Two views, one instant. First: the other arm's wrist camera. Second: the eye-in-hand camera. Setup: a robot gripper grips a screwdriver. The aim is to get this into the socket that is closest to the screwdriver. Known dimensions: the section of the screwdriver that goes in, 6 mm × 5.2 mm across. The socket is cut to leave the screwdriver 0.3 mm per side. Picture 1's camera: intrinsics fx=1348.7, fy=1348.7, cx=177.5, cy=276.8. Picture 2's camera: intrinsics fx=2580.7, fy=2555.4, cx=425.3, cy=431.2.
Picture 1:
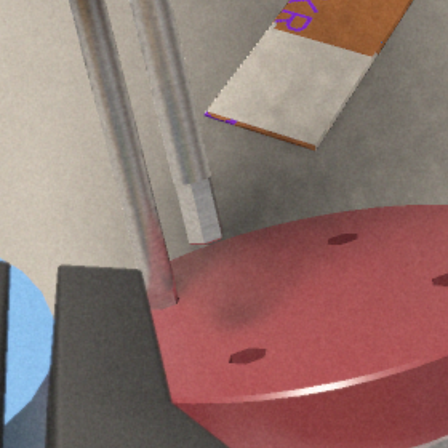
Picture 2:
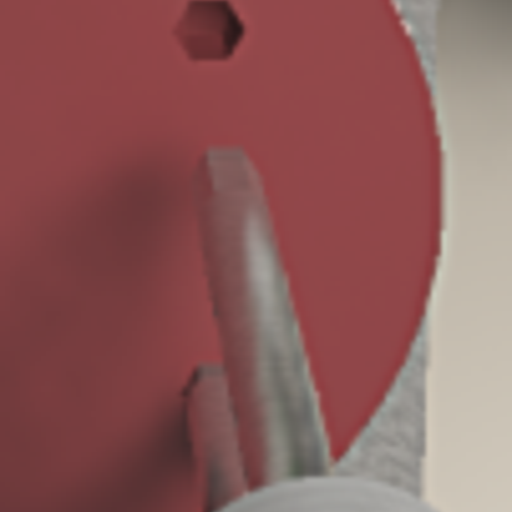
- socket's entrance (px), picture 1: x=247, y=355
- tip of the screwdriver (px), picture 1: x=206, y=239
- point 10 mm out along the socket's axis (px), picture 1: x=233, y=296
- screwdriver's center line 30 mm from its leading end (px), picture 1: x=162, y=50
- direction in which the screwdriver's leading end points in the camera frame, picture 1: [0.23, 0.93, 0.30]
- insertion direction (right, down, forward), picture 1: [0.23, 0.93, 0.30]
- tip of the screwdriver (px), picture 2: x=224, y=175
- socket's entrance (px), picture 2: x=209, y=31
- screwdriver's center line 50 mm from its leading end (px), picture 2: x=285, y=457
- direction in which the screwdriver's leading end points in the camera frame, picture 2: [-0.15, -0.47, 0.87]
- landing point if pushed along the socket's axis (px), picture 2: x=207, y=99
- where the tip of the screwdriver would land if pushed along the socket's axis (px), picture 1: x=231, y=344

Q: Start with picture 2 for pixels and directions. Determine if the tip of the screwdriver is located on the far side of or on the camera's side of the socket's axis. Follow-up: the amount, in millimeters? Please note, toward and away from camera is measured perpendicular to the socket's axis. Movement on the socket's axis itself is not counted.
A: far side, 6 mm

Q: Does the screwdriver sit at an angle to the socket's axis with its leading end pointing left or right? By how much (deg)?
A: 0°

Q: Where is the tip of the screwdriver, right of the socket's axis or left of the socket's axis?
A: left

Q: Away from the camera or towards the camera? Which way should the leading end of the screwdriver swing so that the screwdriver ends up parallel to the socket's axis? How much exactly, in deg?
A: 0°
